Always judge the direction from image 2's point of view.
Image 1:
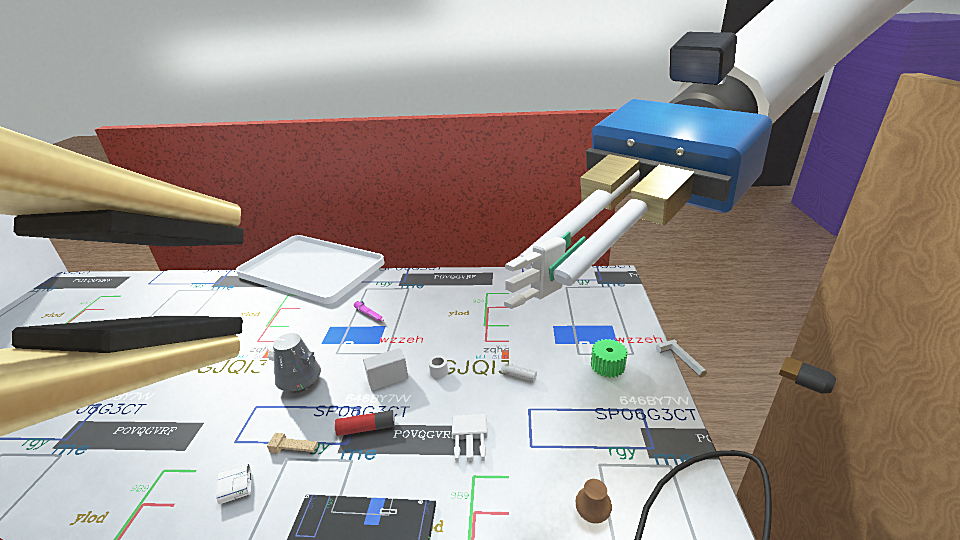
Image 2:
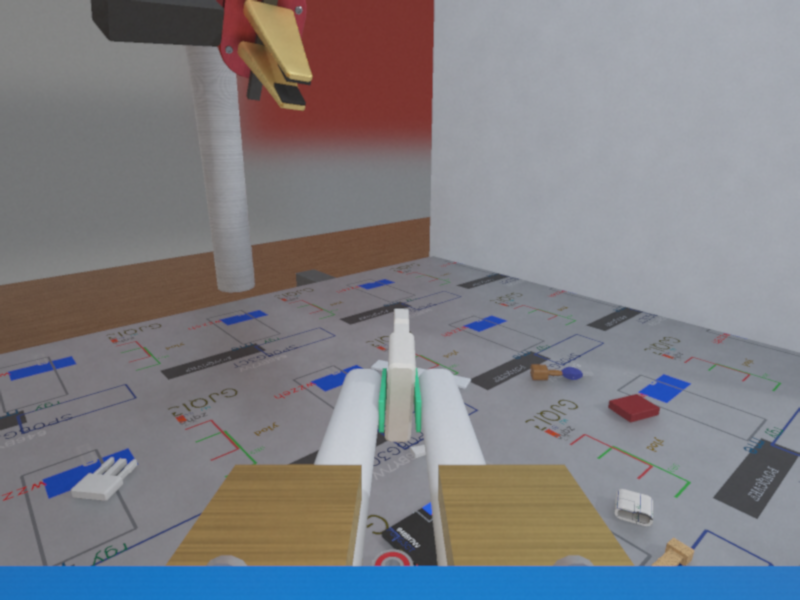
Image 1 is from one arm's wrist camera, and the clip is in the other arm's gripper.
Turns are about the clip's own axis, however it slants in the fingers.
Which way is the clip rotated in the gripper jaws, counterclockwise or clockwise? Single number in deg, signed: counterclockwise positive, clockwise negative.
-2.9
